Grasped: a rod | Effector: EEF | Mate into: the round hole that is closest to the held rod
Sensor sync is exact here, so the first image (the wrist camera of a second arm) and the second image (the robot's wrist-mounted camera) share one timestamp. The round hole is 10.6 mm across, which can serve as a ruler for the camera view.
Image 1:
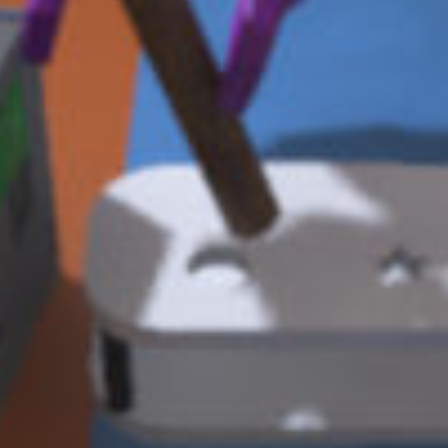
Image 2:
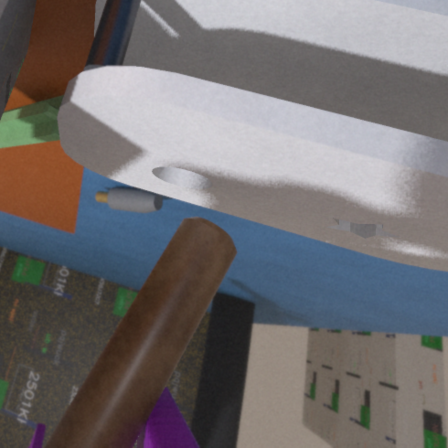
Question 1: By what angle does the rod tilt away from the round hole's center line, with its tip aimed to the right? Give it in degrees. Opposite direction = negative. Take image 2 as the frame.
19

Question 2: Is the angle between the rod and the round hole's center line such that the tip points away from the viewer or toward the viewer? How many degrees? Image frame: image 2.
7 degrees away
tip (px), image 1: (256, 224)
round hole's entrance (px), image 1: (218, 266)
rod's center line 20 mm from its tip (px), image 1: (212, 128)
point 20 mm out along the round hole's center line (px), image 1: (216, 170)
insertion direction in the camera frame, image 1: [0.01, 0.66, 0.75]
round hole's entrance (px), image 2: (181, 178)
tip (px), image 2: (212, 230)
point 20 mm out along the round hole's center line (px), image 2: (157, 297)
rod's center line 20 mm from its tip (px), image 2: (147, 342)
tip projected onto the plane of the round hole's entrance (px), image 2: (219, 186)
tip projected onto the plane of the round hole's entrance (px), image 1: (256, 260)
